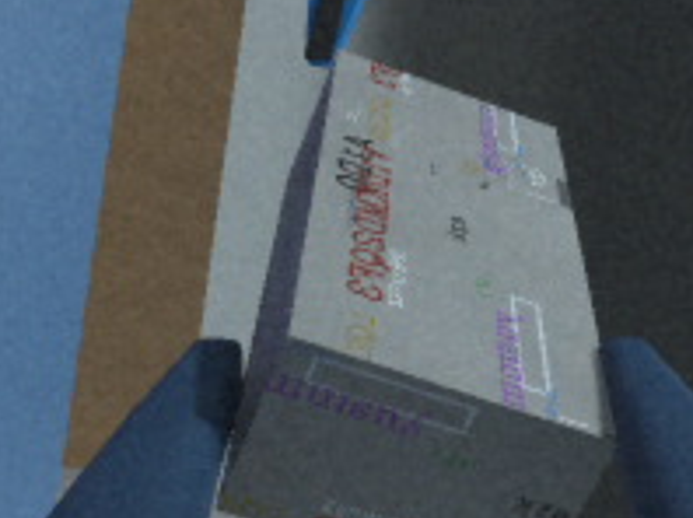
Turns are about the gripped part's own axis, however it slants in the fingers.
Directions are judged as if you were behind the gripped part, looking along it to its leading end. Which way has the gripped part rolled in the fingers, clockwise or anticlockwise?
Clockwise
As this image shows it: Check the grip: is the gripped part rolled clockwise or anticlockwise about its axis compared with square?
Clockwise
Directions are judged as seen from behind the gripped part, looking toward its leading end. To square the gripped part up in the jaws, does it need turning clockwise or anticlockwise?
Anticlockwise
